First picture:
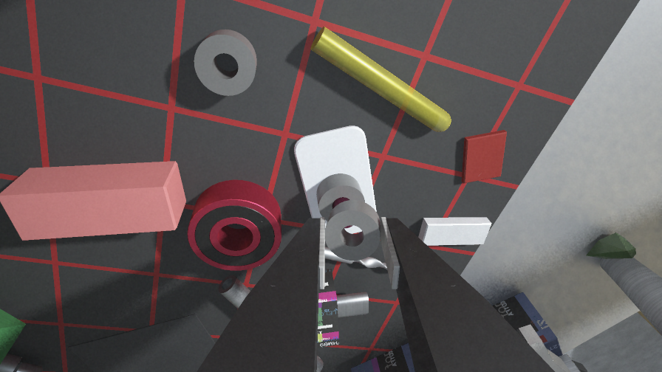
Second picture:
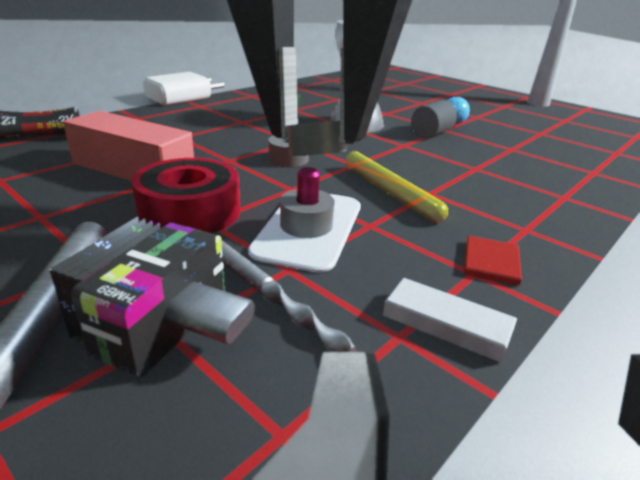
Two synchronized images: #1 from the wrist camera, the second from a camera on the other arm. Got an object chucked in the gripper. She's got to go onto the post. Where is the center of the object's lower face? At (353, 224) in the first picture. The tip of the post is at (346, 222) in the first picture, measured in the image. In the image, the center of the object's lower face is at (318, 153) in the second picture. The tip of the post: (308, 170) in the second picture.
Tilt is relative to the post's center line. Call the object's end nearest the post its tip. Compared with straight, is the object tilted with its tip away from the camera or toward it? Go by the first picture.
It's tilted with its tip away from the camera.
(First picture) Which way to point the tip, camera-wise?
Toward the camera.
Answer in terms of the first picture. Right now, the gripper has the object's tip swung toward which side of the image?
Right
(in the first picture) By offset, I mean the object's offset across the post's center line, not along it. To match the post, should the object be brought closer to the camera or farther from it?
Farther
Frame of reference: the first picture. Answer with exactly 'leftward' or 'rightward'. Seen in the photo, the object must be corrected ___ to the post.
leftward
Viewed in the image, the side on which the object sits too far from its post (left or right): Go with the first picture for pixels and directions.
Right
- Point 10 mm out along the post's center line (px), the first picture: (350, 235)
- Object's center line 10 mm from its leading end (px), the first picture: (352, 234)
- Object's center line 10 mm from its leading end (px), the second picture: (316, 127)
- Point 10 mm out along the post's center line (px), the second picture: (309, 146)
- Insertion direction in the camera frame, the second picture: [-0.05, 0.85, 0.52]
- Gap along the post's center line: 6.4 mm
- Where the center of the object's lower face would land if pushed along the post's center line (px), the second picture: (317, 168)
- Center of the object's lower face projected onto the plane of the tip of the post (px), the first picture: (351, 215)
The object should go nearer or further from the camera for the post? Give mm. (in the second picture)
Nearer, 2.3 mm.
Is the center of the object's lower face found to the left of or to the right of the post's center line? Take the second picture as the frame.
Right
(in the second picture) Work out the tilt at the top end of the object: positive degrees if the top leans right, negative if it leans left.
-7°
